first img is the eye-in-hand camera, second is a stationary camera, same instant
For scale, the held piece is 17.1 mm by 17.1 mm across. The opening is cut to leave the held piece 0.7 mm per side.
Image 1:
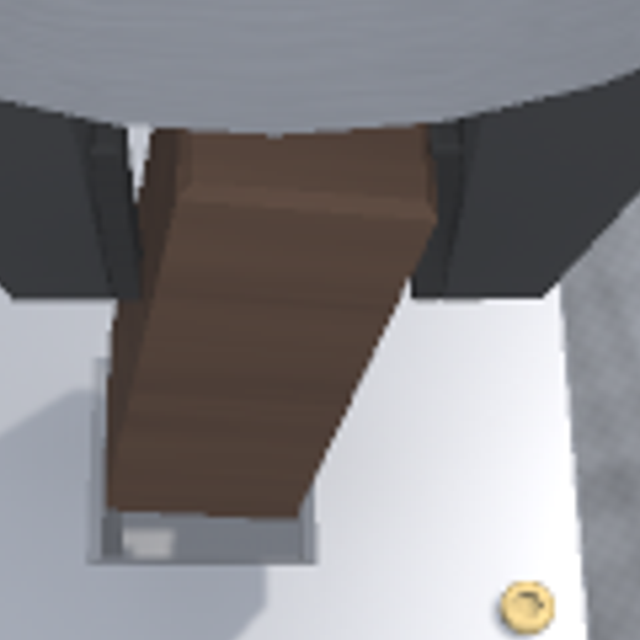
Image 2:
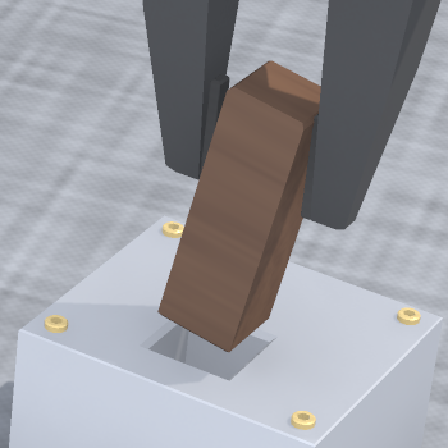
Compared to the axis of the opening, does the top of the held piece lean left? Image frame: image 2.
No
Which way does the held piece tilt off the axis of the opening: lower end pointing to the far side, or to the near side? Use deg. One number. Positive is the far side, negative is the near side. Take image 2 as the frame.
3
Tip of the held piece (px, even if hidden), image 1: (199, 431)
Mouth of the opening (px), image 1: (202, 458)
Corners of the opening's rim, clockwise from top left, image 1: (106, 369), (300, 367), (302, 552), (100, 552)
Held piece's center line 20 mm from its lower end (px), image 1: (231, 332)
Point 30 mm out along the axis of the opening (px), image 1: (188, 314)
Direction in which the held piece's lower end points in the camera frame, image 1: [-0.14, 0.46, 0.88]
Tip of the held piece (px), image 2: (212, 318)
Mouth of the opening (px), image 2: (209, 341)
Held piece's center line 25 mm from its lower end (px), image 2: (245, 218)
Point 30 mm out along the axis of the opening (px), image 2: (224, 213)
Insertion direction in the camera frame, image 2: [-0.10, 0.86, 0.50]
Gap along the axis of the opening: 5.1 mm
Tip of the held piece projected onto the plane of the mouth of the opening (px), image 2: (210, 339)
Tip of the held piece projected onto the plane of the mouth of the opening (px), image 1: (201, 452)
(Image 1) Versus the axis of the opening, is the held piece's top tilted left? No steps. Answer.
No
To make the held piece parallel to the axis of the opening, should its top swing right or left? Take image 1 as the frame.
Left
